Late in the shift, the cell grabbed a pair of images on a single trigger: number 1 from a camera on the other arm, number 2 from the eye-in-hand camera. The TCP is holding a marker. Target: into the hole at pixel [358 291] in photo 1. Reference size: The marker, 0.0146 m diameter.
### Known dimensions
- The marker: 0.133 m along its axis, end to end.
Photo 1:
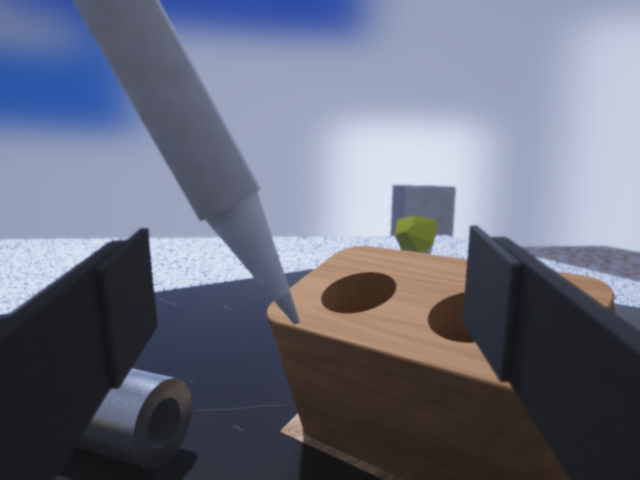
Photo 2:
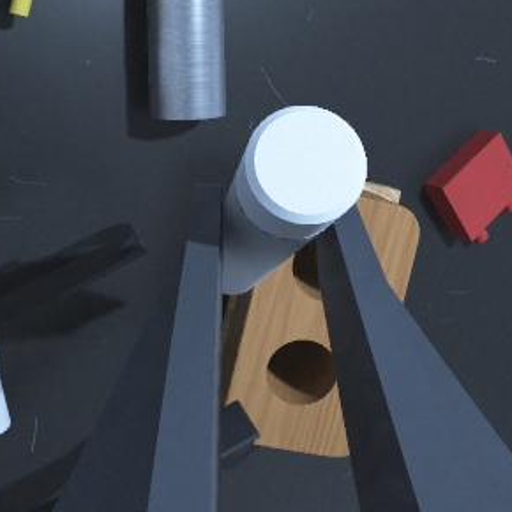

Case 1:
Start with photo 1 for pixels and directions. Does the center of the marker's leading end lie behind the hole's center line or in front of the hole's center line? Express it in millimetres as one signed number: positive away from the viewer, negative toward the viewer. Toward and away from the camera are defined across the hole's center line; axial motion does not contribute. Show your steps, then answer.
Photo 1: leading end at (296, 322), hole at (358, 291)
Photo 2: leading end at (222, 277), hole at (328, 266)
Let g be the gap along the axis, d the offset away from photo 1's camera, and s the offset to the right in photo 1
s ≈ -16.5 mm
In photo 1 it looks -3.7 mm out along the axis: 0.87 g + 0.5 d + 0.03 s = -3.7
In photo 2 it looks -24.7 mm across the axis (right is positive): 1.0 d - 0.09 s = -24.7
Solving: g = 11.4 mm, d = -26.2 mm
=> -26.2

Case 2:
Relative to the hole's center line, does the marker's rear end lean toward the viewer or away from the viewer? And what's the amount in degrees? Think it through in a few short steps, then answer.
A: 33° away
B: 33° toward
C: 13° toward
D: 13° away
If it were straight, the marker would be seen about 59° from end-on
It's seen about 72° from end-on
Its rear end leans 72 - 59 = 13° away from the viewer, so its leading end points toward the viewer
=> D

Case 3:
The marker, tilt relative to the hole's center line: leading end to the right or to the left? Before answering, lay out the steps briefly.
Leading end at (296, 322)
50 mm back along its center line: (182, 118)
If it were straight, that would be at (231, 100)
The difference has a component of 59.2 px to the left
At about 5.15 px/mm, that's 59.2 / 5.15 = 11.5 mm
Its rear end leans asin(11.5 / 50) = 13° that way, so its leading end points to the right
=> right
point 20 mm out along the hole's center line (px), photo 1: (343, 226)
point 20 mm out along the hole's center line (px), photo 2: (340, 280)
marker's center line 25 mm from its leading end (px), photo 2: (229, 267)
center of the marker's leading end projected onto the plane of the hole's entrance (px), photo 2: (221, 269)
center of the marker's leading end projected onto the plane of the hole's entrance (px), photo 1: (309, 364)
